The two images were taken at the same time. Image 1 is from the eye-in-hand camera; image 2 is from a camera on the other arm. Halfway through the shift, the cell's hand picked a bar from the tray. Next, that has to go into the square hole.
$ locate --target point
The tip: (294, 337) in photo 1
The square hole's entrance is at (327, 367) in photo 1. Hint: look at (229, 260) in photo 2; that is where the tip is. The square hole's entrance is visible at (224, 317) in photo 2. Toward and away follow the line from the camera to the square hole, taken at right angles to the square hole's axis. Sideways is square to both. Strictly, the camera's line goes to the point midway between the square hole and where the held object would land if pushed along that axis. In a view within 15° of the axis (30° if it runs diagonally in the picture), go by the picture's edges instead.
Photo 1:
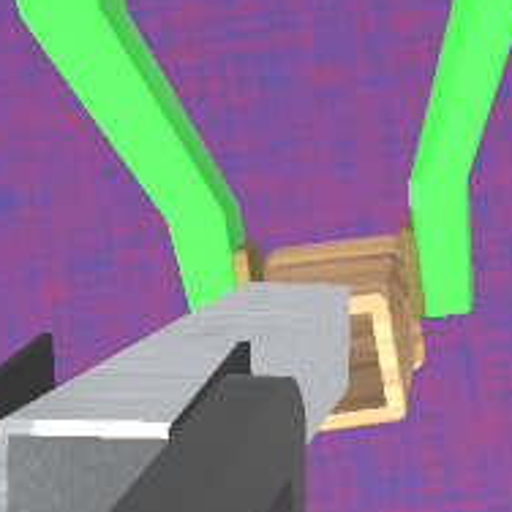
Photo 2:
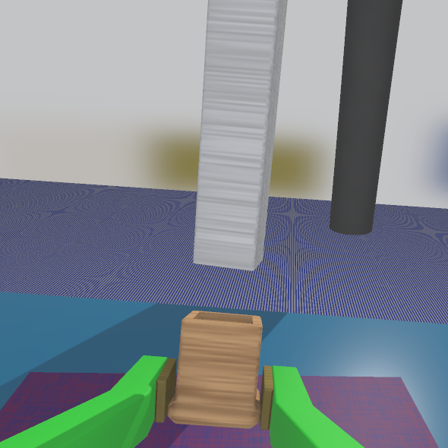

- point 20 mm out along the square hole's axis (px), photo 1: (308, 425)
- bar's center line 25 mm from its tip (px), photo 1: (255, 372)
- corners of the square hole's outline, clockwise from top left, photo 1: (265, 325), (370, 311), (387, 407), (284, 421)
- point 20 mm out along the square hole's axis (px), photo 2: (231, 246)
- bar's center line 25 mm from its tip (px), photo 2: (237, 159)
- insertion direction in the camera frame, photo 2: [-0.09, 1.00, 0.02]
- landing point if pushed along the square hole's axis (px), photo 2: (224, 323)
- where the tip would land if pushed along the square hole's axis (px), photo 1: (310, 296)
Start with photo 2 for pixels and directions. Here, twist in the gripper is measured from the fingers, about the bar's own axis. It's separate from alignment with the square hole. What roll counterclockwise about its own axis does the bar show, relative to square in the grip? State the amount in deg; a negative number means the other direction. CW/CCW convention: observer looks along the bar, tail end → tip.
0
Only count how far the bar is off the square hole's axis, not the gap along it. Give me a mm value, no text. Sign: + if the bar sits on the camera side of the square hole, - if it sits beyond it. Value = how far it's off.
11.5
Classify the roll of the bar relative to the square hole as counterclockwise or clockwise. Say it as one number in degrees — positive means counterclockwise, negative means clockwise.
-9
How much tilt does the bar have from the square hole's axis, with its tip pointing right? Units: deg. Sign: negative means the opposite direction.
1
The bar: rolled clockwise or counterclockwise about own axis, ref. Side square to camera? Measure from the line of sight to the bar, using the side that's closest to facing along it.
clockwise
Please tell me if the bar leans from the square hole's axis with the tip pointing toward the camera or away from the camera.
away
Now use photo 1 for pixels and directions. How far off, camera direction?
9.9 mm too close to the camera.
